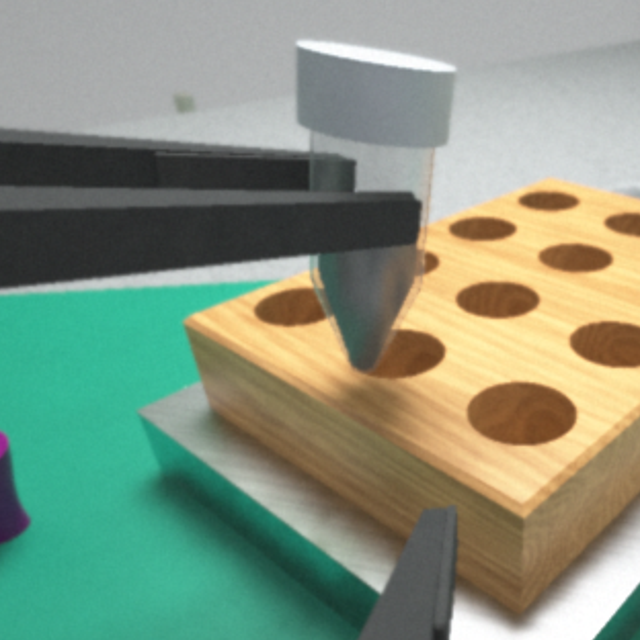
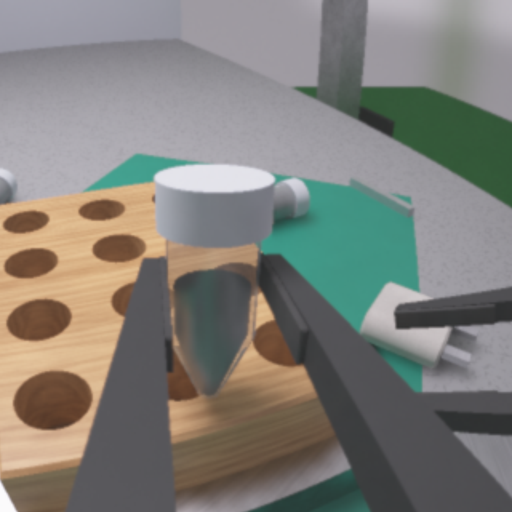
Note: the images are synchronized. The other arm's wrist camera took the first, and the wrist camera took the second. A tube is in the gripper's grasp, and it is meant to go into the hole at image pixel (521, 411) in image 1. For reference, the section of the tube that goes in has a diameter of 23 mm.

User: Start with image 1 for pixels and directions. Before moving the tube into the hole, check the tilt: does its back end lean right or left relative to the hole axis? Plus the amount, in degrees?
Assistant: right, 8.9°

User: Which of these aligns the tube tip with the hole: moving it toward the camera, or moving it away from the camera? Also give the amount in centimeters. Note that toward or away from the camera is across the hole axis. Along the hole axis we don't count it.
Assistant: toward, 1.45 cm

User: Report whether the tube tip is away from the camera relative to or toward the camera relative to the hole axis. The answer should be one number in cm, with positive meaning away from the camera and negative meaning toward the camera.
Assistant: 1.45

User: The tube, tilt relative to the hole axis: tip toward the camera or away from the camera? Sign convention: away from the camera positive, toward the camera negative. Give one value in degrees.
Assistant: -4.5

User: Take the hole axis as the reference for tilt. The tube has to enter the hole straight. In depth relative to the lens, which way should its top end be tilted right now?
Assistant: Toward the lens
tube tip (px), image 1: (362, 367)
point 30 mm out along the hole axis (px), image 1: (526, 282)
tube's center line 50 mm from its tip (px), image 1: (374, 128)
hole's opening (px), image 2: (287, 341)
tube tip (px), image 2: (208, 392)
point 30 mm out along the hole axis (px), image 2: (301, 266)
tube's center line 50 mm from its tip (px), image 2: (213, 225)
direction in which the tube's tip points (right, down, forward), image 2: [0.02, 0.96, 0.29]
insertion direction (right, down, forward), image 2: [0.02, 0.89, 0.45]
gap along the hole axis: 0.40 cm
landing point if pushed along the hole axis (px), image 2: (207, 401)
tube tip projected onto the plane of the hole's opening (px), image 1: (364, 382)

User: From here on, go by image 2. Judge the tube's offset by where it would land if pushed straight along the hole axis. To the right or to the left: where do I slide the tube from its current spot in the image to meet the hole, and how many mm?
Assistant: To the right, 21.9 mm

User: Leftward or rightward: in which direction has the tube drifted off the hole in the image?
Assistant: Leftward
